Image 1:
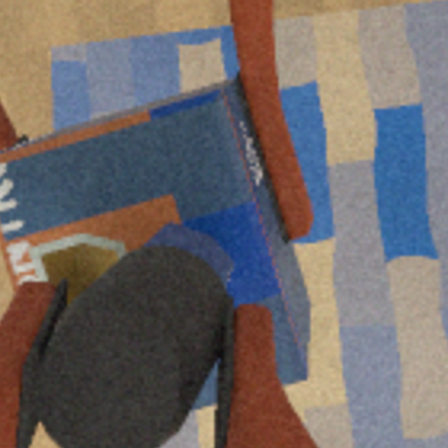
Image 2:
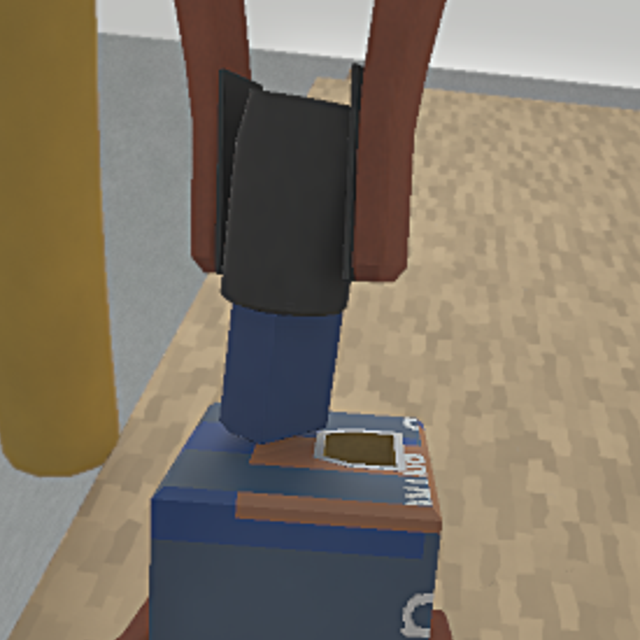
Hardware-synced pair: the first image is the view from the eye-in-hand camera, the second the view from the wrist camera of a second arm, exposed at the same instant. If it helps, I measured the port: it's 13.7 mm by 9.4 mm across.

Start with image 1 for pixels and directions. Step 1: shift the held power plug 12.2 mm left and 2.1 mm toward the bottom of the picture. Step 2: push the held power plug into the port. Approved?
Not yet. Swing the held power plug's tail end 4° right, pivoting on its tip. Twist it 35° counterclockwise, as seen from its tail end. Then make that move, and push it straight in.
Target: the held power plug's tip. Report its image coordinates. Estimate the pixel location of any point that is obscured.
(187, 284)
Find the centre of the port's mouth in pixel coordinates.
(91, 297)
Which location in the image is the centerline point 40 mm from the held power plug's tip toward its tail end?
(110, 384)
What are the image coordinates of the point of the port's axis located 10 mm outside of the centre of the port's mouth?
(75, 316)
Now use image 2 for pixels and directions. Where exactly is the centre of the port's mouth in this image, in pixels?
(359, 447)
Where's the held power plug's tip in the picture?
(268, 427)
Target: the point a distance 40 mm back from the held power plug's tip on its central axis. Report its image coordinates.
(308, 111)
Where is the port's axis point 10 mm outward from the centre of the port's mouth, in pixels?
(366, 374)
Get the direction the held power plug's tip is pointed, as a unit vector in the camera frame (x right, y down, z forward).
[-0.16, 0.94, 0.29]
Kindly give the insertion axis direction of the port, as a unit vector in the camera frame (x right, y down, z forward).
[-0.09, 0.95, 0.30]
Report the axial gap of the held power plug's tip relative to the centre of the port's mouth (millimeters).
1.4 mm
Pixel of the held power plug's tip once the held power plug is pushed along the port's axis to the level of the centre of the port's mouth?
(268, 436)
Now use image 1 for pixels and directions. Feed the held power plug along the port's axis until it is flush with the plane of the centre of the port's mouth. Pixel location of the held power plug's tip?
(188, 282)
